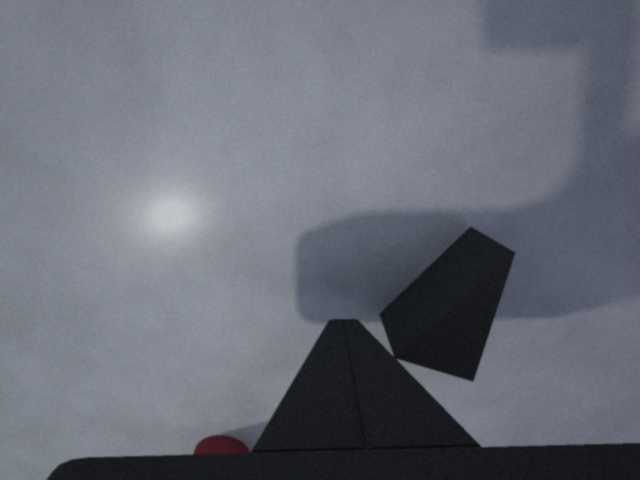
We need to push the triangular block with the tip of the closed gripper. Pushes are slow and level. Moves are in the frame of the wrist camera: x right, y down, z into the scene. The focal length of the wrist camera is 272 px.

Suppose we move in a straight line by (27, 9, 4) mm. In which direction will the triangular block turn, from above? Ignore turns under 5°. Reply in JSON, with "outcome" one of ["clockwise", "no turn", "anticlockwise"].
{"outcome": "anticlockwise"}
